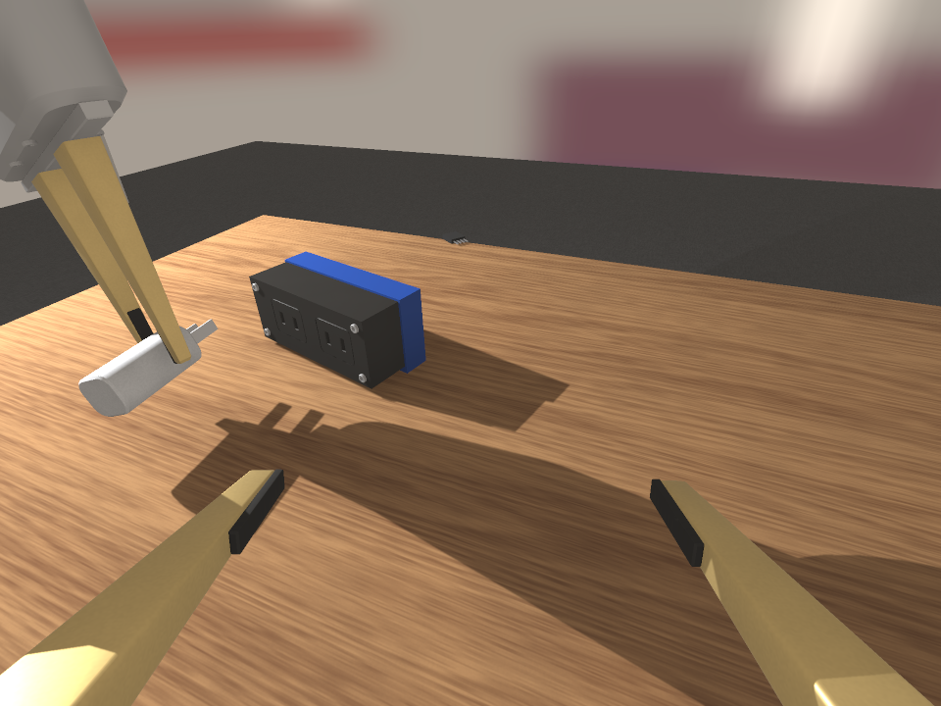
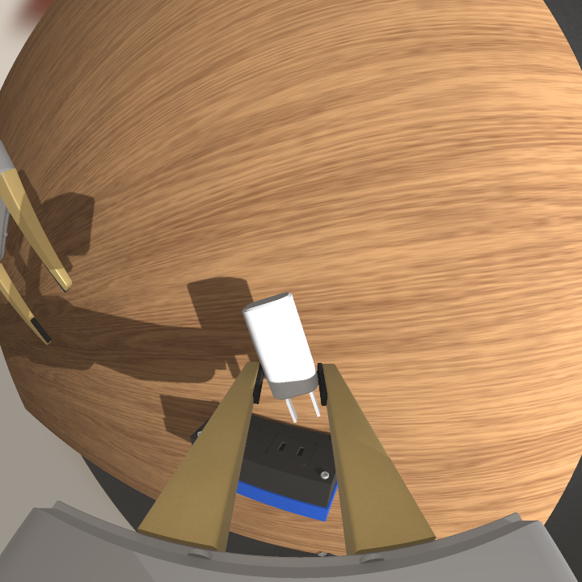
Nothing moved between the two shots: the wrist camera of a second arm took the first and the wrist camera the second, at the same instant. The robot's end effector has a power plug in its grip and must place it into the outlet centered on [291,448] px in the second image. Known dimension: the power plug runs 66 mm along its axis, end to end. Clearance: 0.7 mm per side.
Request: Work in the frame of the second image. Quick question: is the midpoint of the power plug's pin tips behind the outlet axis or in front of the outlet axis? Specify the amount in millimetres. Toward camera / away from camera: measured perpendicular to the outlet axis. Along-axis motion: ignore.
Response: 15 mm in front
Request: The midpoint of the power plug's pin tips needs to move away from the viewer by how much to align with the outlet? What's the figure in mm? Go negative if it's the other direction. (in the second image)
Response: 15
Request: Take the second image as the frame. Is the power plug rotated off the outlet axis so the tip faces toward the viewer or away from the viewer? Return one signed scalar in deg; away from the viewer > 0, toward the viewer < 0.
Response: -6
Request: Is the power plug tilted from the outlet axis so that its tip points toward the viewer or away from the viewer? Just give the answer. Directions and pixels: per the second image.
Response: Toward
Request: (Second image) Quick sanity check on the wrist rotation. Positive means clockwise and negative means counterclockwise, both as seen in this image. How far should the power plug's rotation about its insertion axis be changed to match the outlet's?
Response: 20°
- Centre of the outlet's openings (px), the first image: (288, 320)
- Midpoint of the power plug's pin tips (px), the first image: (206, 326)
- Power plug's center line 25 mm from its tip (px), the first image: (171, 350)
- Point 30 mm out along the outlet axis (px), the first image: (244, 342)
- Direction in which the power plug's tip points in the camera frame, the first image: [0.29, -0.51, 0.81]
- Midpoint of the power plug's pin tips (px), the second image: (307, 417)
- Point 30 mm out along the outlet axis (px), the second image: (292, 415)
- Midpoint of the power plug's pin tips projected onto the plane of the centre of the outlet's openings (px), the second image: (303, 466)
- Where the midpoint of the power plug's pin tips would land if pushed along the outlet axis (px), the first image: (271, 297)
